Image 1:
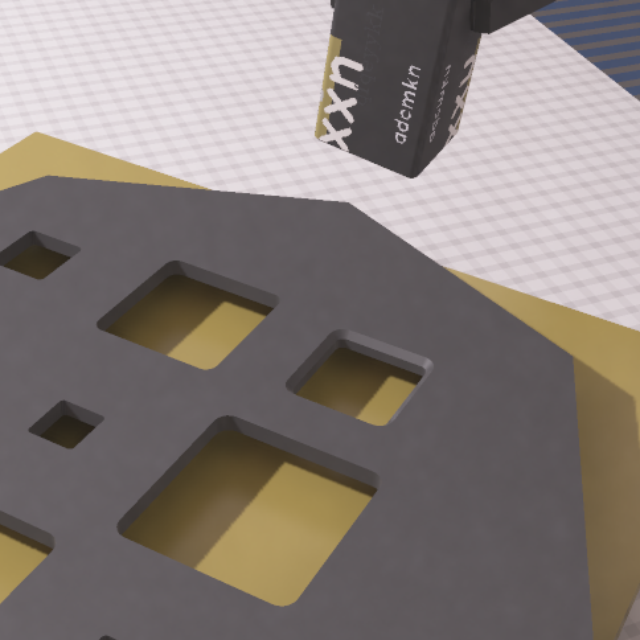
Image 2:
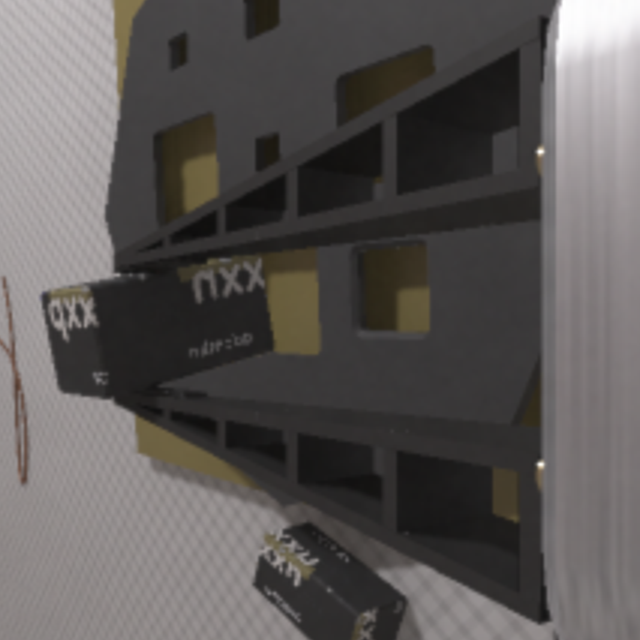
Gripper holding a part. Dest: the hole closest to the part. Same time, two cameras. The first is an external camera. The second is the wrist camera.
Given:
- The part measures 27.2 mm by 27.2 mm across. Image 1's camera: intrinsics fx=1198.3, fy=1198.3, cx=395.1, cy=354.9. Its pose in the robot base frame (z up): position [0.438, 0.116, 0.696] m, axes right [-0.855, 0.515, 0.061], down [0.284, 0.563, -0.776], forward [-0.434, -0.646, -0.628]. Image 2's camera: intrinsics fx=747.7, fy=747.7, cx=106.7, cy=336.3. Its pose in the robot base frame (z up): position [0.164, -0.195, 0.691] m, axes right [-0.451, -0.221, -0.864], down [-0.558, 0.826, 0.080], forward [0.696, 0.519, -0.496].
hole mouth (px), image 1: (360, 375)
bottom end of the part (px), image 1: (387, 136)
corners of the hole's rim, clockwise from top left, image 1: (340, 331), (429, 363), (383, 422), (289, 387)
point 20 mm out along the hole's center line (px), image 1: (363, 317)
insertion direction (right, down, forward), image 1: [-0.06, 0.78, 0.63]
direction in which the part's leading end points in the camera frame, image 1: [-0.18, 0.73, 0.67]
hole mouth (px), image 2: (388, 290)
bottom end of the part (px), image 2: (236, 303)
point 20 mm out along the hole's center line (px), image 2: (346, 293)
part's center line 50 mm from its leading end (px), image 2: (82, 340)
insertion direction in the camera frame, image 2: [0.86, -0.08, 0.50]
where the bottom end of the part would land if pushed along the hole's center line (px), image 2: (404, 290)
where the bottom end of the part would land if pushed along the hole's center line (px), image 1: (372, 362)
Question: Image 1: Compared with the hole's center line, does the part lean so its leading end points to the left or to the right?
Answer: left
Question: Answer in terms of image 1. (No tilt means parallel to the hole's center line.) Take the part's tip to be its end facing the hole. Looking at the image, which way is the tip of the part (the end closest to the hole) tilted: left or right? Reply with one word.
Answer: left
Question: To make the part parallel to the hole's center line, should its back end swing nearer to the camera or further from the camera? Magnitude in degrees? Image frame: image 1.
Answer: further, 3°
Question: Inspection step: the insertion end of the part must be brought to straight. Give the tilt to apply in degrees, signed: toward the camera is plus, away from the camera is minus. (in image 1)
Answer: 3°
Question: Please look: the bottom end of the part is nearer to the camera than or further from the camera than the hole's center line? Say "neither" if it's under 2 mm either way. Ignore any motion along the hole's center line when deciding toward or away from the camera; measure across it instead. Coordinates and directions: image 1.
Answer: further
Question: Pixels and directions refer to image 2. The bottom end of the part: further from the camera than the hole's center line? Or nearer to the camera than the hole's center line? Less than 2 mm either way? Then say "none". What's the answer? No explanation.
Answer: nearer
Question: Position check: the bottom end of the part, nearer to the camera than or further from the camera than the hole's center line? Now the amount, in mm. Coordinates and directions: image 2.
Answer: nearer, 6.6 mm
